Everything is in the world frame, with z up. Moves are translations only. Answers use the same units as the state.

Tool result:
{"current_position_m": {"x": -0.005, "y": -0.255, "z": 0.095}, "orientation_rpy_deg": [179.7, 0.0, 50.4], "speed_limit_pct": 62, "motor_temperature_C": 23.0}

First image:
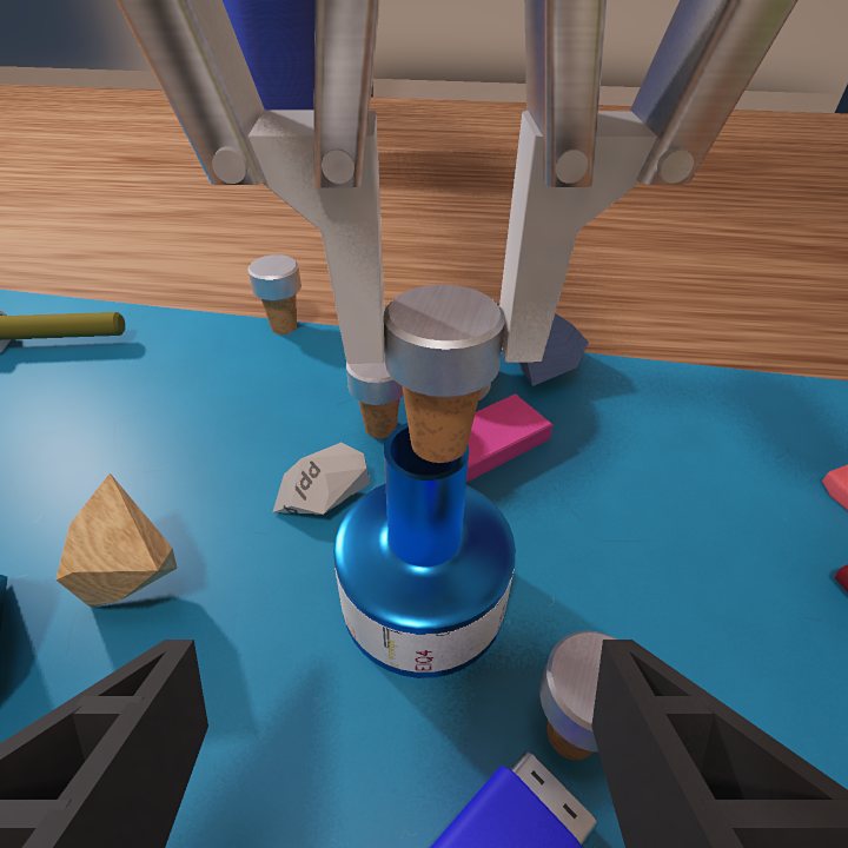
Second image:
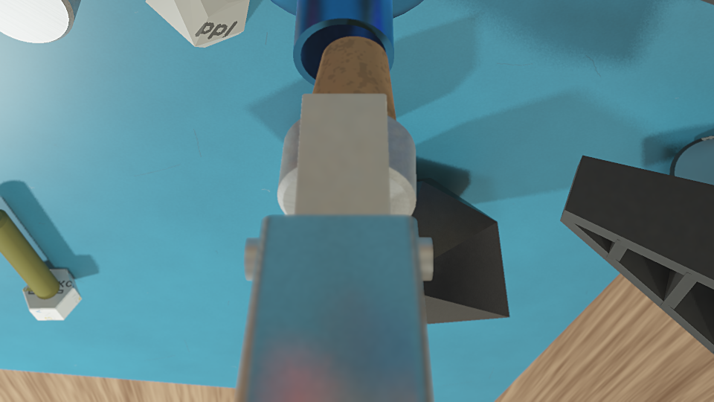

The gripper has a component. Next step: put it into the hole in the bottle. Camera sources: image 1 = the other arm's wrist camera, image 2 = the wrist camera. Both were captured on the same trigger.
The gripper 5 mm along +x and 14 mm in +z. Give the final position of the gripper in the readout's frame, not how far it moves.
{"x": 0.000, "y": -0.255, "z": 0.109}

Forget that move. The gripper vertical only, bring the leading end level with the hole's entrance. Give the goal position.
{"x": -0.005, "y": -0.255, "z": 0.091}
